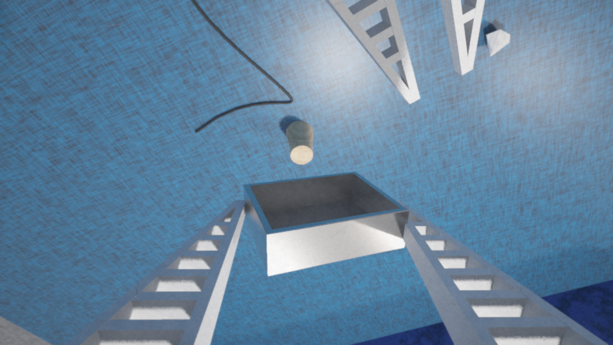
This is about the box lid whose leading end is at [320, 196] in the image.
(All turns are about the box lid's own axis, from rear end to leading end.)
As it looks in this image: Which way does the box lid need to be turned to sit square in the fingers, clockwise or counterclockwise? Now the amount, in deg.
18° clockwise
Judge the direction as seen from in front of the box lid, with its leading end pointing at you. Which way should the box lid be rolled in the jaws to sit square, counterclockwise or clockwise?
Clockwise
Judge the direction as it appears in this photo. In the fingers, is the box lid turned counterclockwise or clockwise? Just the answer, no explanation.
Counterclockwise
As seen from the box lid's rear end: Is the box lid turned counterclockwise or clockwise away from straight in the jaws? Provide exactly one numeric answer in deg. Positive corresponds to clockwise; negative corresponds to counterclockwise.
18
